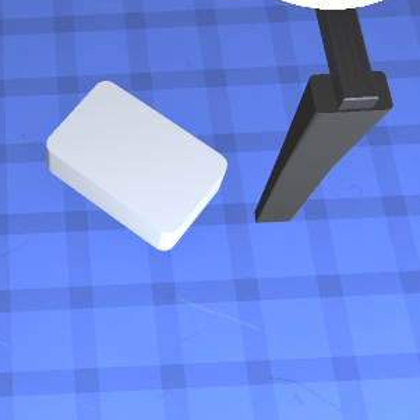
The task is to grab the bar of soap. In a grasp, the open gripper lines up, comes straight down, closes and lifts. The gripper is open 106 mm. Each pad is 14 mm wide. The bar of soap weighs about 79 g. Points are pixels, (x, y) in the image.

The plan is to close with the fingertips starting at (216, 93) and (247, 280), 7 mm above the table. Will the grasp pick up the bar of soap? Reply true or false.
false
